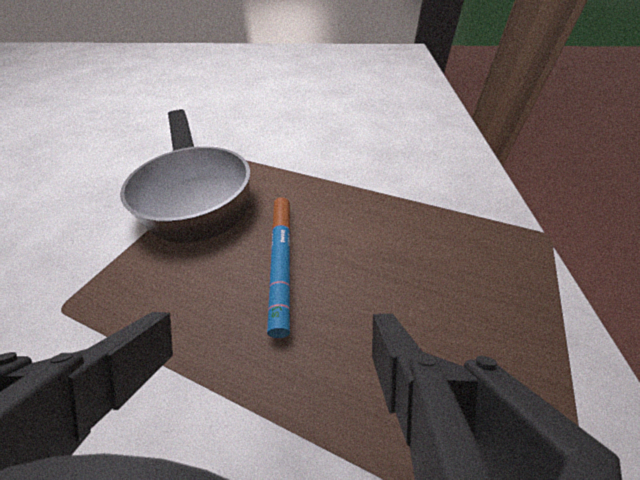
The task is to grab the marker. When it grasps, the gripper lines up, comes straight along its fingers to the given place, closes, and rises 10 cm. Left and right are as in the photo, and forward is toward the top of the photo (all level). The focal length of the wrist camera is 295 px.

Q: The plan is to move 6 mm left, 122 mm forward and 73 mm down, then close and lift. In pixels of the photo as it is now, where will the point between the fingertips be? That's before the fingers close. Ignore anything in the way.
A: [291, 237]

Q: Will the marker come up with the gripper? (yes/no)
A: no

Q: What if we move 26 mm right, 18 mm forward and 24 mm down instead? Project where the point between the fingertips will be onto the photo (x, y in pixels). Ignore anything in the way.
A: [333, 320]

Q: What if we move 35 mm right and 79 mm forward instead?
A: [348, 203]
